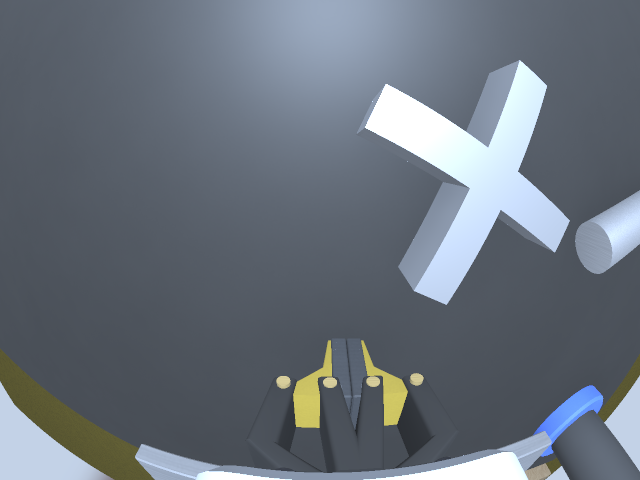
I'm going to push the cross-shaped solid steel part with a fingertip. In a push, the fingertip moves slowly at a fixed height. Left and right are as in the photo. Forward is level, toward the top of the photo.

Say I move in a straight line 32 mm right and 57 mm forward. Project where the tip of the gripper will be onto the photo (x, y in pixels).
(439, 228)

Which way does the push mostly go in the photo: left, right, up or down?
up

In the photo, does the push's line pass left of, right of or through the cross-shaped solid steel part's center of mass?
Through it

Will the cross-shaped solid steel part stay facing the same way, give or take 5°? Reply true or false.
true

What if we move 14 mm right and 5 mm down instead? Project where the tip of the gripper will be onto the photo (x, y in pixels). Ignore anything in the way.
(375, 350)
